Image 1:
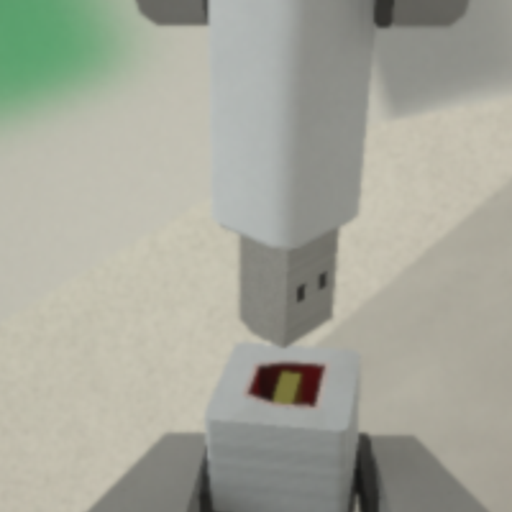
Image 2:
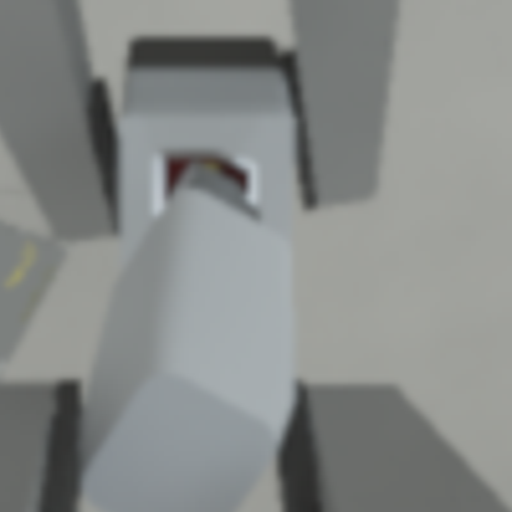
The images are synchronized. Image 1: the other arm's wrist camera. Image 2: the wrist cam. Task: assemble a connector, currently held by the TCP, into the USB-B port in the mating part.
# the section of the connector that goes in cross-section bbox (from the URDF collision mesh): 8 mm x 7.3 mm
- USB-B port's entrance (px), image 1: (286, 382)
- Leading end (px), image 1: (282, 322)
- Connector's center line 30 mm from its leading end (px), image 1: (292, 27)
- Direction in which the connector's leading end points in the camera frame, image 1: [-0.03, 0.86, 0.51]
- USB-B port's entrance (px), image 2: (205, 199)
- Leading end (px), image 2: (207, 218)
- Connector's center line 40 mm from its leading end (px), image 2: (178, 462)
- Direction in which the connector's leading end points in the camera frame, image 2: [0.08, -0.33, 0.94]
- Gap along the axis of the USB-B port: 8.9 mm
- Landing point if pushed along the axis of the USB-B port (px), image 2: (205, 178)
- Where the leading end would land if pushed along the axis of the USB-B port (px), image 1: (283, 392)

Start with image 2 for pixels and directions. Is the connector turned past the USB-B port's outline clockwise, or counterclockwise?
clockwise

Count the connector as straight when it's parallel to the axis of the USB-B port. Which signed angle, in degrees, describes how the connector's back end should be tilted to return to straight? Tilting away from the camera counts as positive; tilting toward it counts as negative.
+2°

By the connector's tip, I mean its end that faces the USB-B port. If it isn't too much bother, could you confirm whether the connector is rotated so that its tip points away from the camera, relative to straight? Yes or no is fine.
Yes

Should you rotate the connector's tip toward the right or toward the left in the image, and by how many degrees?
Toward the left, 3°

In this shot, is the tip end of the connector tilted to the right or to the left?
It's tilted to the right.

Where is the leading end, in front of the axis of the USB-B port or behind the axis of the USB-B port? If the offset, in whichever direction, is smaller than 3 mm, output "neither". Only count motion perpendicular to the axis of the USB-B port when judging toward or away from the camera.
neither

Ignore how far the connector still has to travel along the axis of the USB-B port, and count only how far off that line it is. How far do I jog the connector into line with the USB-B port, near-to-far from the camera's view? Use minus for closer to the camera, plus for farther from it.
+2.0 mm
